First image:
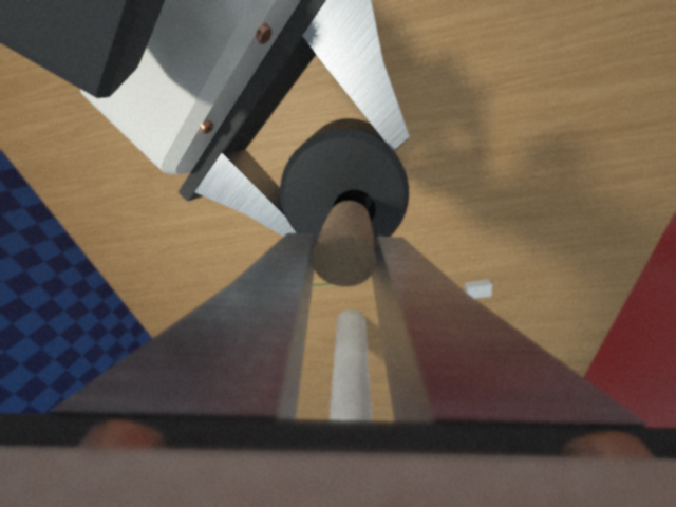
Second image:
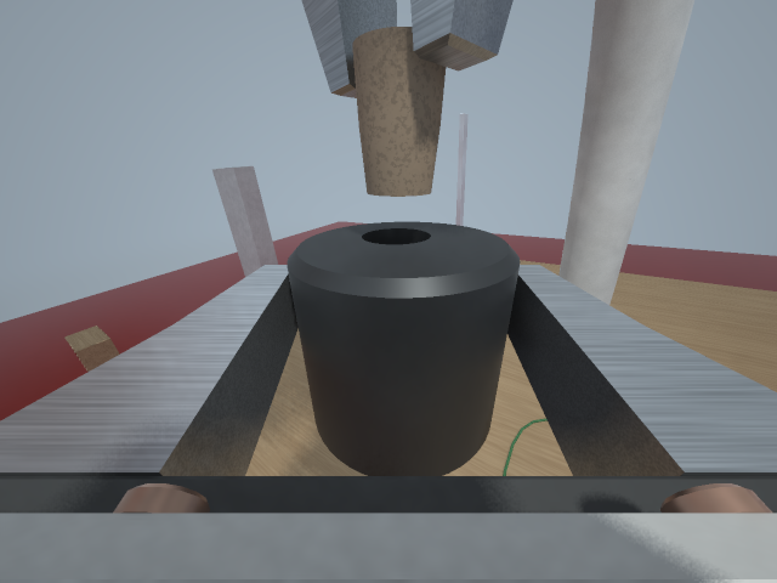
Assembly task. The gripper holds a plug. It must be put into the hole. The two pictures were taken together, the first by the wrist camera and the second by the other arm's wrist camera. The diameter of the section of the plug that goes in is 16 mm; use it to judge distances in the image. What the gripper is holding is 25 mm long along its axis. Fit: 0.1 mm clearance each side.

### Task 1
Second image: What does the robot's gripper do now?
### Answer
Move the plug 1 mm to the left and 1 mm away from the viewer. Then guide it straight in.
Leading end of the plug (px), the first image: [349, 220]
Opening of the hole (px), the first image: [354, 210]
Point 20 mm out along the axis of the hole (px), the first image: [352, 236]
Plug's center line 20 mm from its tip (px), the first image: [344, 251]
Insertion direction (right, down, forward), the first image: [0.08, -0.55, 0.83]
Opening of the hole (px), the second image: [396, 235]
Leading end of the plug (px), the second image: [399, 192]
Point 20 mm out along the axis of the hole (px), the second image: [395, 139]
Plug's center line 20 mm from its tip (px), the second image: [399, 78]
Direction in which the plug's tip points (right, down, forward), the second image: [0.01, 0.90, 0.43]
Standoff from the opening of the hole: 10 mm
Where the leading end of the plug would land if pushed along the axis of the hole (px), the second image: [399, 237]
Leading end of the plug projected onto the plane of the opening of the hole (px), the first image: [350, 209]
